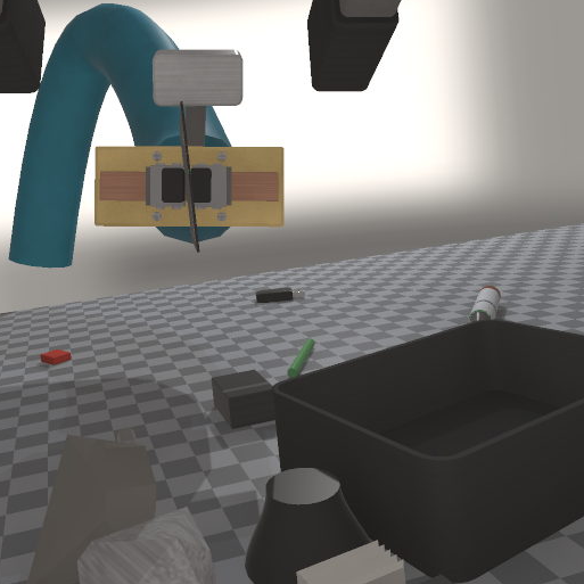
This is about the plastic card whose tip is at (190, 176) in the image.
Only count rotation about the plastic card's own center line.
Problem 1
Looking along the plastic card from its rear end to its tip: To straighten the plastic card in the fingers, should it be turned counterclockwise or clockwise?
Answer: counterclockwise
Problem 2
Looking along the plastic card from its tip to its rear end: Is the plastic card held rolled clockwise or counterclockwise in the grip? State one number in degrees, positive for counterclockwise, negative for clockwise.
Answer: +7
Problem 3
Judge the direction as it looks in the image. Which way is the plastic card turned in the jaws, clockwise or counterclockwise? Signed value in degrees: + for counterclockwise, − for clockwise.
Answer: +7
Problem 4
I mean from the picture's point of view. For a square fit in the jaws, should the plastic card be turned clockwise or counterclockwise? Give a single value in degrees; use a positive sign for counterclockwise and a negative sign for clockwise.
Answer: -7
